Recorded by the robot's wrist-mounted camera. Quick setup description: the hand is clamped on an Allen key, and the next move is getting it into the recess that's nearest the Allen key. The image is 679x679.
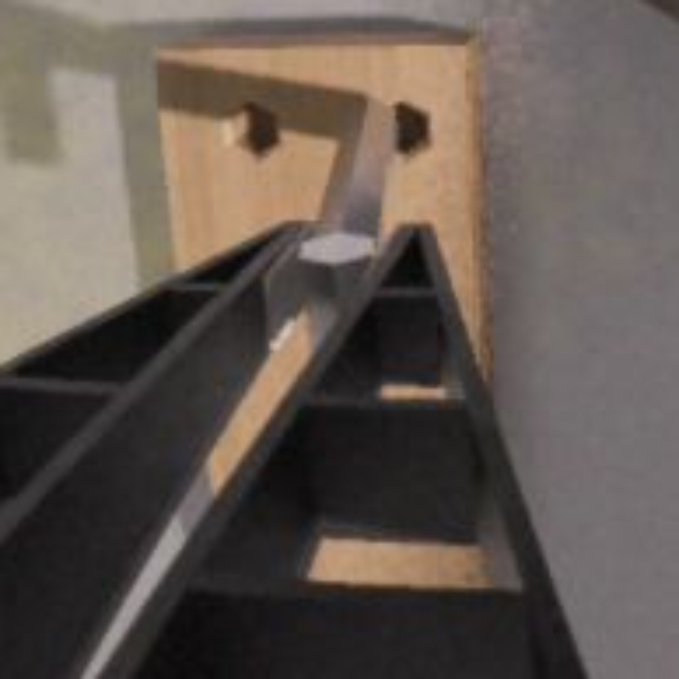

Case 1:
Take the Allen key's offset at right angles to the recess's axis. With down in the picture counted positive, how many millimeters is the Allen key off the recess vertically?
-1.6 mm
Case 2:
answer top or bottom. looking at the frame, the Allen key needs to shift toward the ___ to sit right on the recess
bottom
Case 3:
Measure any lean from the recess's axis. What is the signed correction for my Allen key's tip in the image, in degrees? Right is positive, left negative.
11°
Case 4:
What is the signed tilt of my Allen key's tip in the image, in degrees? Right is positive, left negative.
-11°
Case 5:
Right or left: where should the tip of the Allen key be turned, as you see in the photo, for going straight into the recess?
right
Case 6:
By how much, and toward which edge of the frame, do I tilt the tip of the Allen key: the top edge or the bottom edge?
3° toward the bottom edge
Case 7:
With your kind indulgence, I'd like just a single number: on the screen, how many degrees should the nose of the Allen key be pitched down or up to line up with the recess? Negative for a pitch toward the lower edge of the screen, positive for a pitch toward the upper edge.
-3°
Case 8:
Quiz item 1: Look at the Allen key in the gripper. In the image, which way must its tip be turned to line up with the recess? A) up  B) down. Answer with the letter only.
B
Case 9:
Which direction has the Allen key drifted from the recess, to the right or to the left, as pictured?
It has drifted to the left.
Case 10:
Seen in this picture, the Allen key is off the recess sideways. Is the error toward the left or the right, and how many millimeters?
Toward the left, 4.7 mm
